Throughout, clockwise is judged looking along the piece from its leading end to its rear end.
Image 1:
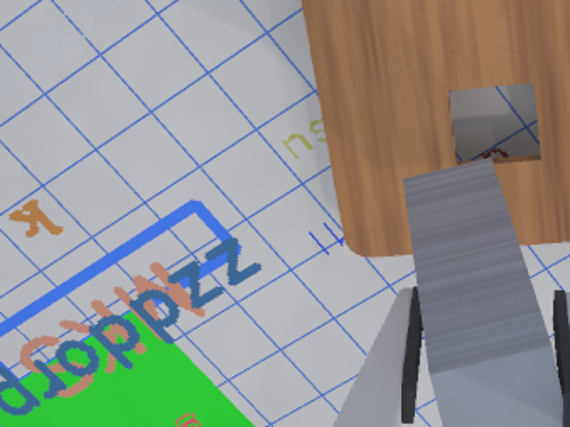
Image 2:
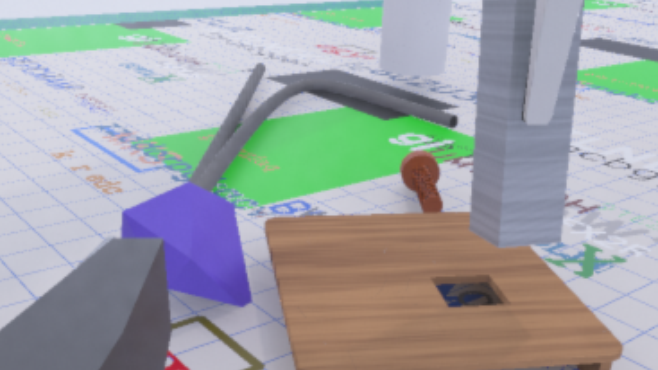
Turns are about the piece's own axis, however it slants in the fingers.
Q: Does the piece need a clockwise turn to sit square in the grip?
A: no
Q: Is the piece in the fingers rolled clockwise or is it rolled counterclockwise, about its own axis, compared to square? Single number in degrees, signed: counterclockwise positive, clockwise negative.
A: -12.3
